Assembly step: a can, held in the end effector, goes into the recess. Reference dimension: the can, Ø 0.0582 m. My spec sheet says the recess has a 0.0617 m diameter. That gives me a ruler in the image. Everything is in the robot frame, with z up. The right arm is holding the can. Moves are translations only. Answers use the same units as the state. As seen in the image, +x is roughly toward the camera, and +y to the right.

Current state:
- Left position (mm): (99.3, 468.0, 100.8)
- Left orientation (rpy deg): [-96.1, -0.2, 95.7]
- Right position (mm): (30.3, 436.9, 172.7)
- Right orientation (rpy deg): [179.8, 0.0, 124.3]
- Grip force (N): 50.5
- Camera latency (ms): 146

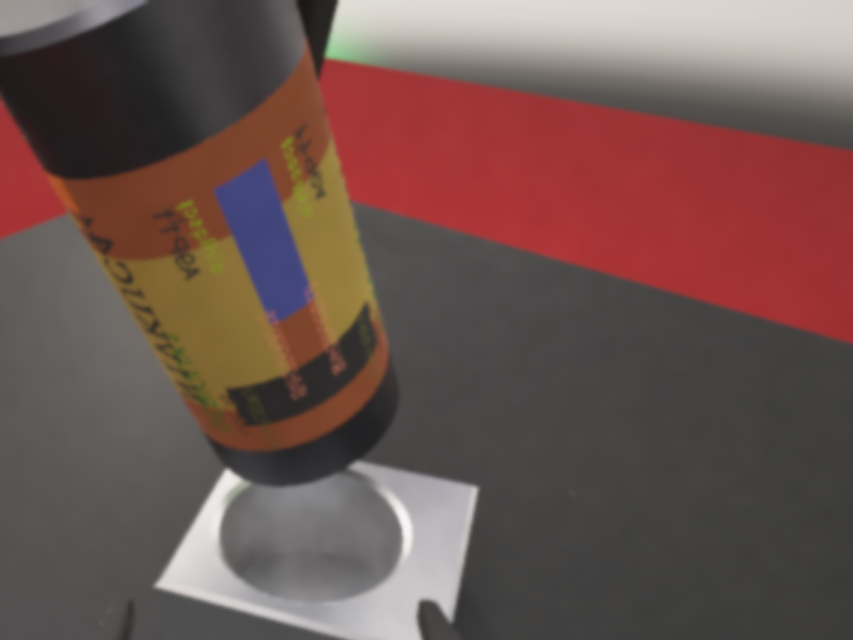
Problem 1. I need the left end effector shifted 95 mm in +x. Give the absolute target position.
(194.3, 468.0, 100.8)
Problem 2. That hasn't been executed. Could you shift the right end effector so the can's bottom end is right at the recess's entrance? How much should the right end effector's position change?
(8.1, 4.0, -39.5)
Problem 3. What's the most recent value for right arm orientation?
[179.8, 0.0, 124.3]
